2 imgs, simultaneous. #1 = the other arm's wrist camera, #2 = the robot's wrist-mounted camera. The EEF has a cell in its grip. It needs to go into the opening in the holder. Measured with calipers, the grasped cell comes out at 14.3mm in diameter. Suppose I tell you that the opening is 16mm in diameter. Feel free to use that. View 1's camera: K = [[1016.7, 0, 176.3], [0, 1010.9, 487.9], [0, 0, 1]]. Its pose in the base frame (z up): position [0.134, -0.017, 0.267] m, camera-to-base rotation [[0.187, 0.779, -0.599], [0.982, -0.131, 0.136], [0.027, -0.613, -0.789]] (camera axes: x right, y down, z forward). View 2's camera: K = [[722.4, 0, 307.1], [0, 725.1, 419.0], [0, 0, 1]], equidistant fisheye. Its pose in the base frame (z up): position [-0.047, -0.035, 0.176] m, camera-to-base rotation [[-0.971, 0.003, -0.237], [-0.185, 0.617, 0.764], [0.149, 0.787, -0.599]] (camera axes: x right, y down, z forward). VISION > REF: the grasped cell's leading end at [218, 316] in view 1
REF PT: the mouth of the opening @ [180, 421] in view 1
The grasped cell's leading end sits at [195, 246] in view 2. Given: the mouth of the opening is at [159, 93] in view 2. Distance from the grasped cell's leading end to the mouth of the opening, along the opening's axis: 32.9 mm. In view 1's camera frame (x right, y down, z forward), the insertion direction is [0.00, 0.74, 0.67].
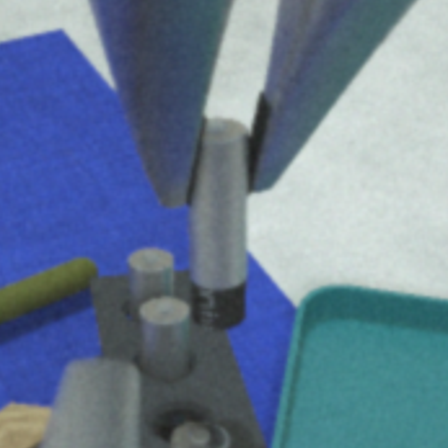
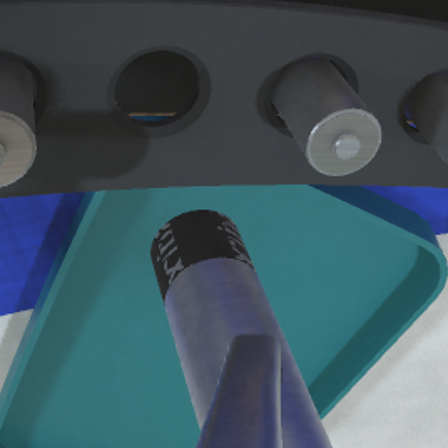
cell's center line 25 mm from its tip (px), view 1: [217, 229]
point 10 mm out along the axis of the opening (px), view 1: [180, 392]
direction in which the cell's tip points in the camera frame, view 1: [0.04, 0.73, 0.68]
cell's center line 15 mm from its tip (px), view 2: [217, 308]
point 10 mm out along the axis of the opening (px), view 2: [169, 119]
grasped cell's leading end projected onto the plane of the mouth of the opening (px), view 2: [158, 139]
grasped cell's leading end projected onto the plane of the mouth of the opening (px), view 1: [215, 416]

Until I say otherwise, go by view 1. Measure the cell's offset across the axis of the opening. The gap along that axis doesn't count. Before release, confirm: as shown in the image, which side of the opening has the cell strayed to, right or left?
Right

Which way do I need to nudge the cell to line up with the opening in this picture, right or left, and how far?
Left, 9.7 mm

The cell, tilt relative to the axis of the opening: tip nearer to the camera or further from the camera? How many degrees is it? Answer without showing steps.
1° further

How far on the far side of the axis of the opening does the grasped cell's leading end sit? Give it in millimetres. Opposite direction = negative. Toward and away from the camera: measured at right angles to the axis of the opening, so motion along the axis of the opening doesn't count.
2.7

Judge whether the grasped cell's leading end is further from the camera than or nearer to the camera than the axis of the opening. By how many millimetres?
2.7 mm further
